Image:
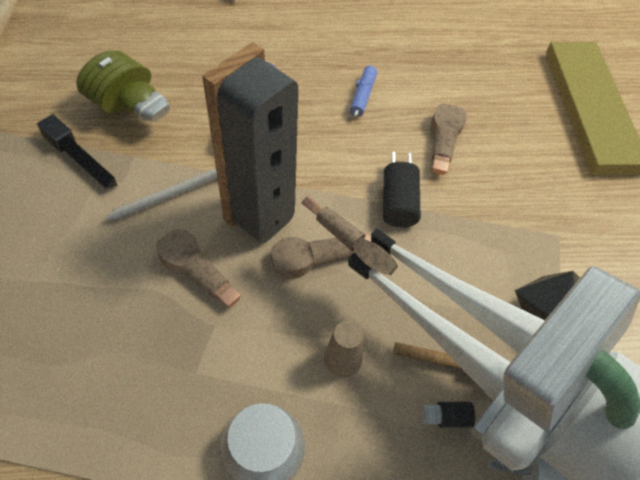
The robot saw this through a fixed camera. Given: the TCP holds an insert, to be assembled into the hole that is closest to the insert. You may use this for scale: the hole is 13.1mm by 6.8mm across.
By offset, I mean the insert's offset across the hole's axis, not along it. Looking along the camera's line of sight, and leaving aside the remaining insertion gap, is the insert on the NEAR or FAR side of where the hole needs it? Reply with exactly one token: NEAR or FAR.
NEAR

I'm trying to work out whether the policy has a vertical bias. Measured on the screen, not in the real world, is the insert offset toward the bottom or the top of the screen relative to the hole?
Top

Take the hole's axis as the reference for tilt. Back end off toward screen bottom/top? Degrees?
Toward screen bottom, 2°

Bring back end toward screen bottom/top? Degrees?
Toward screen top, 2°

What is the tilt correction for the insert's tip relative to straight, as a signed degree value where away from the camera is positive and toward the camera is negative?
+5°

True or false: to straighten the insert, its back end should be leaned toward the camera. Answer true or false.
true

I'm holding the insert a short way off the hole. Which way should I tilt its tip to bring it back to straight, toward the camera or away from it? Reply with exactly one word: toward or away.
away
